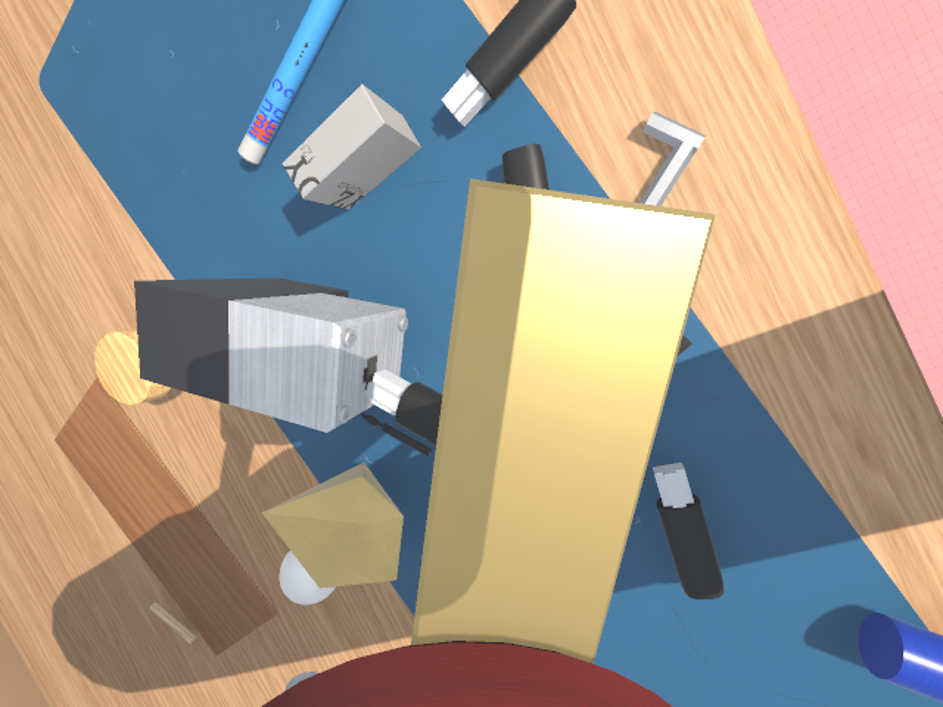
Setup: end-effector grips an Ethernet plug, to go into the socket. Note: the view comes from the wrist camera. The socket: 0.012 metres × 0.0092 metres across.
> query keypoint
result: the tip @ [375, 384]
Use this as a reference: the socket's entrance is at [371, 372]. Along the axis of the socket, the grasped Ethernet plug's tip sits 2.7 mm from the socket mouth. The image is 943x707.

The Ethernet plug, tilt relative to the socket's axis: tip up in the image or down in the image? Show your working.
Tip at [375, 384]
20 mm back along its center line: [418, 408]
If it were straight, that would be at [424, 396]
The difference has a component of 12.7 px down in the image
At about 2.77 px/mm, that's 12.7 / 2.77 = 4.6 mm
Its back end leans asin(4.6 / 20) = 13° that way, so its tip points up in the image
Answer: up

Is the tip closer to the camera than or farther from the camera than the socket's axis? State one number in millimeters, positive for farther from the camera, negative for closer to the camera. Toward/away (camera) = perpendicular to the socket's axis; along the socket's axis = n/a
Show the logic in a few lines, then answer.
Tip at [375, 384], socket at [371, 372]
Gap along the axis ≈ 2.7 mm
Pushed straight in, it lands at [369, 383]
Its miss has a component of 1.0 px farther from the camera
Scale that way ≈ 1.24 px/mm
Offset = 1.0 / 1.24 = 0.8 mm
Answer: +0.8
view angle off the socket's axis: 62°
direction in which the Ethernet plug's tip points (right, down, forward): [-0.85, -0.41, 0.33]
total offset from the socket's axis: 4.2 mm
